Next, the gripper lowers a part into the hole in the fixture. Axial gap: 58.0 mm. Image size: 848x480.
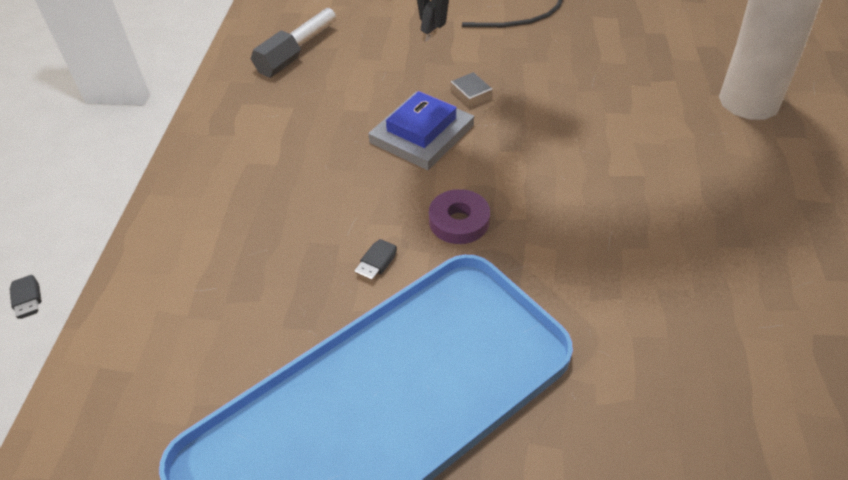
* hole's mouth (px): (420,106)
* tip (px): (428,36)
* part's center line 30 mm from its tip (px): (434,4)
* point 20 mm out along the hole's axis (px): (419,86)
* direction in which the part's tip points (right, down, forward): [-0.14, 0.54, 0.83]
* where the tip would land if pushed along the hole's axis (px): (430,98)
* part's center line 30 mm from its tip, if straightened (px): (427,0)
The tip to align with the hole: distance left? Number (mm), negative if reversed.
+8
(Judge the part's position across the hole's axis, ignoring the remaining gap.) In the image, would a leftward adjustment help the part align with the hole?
Yes
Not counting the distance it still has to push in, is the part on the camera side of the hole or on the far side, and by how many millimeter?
On the far side, 10 mm.
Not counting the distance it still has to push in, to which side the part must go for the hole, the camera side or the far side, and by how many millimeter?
To the camera side, 10 mm.
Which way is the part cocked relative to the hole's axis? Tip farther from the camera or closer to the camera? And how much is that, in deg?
farther, 9 degrees
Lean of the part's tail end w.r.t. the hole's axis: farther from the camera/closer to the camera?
closer
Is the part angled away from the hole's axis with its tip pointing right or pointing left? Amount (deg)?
left, 10 degrees
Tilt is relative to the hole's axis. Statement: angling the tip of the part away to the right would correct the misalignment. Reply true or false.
true
